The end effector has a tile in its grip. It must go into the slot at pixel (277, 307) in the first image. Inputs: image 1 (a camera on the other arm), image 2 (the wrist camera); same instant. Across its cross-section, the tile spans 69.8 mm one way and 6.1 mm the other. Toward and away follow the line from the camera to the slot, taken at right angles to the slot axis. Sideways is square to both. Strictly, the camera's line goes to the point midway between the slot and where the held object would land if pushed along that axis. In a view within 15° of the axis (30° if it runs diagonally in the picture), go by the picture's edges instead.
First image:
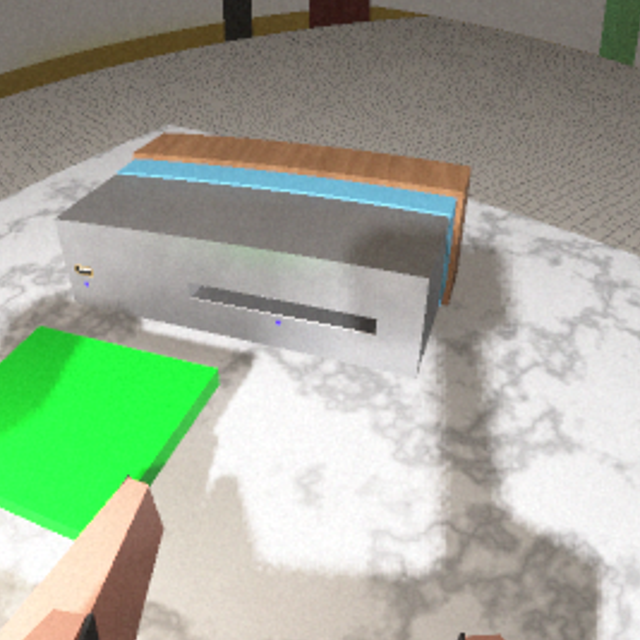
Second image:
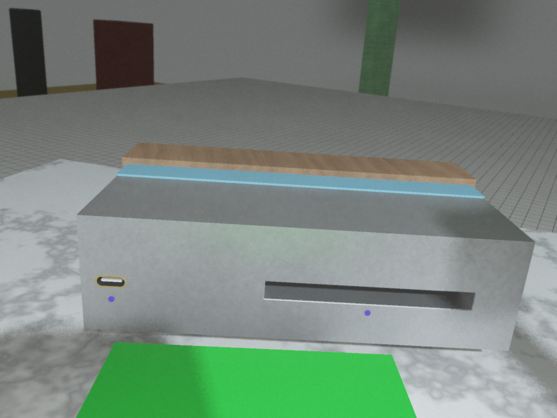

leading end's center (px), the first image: [122, 352]
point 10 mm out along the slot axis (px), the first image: [266, 324]
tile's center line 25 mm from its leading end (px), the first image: [78, 401]
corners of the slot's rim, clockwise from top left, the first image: [188, 283], [376, 319], [375, 334], [191, 297]
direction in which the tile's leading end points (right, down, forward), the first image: [0.32, -0.57, 0.76]
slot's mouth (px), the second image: [369, 296]
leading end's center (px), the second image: [254, 358]
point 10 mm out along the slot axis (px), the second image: [375, 311]
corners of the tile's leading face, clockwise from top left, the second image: [115, 341], [391, 354], [388, 374], [115, 362]
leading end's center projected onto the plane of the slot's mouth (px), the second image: [259, 281]
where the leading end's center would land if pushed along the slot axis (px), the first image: [184, 283]

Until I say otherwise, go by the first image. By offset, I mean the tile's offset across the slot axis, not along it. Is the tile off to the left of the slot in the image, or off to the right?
It's off to the left.

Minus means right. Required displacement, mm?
-32 mm

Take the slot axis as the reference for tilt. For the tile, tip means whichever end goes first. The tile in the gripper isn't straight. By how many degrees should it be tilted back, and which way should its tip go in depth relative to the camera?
2°, tip toward the camera
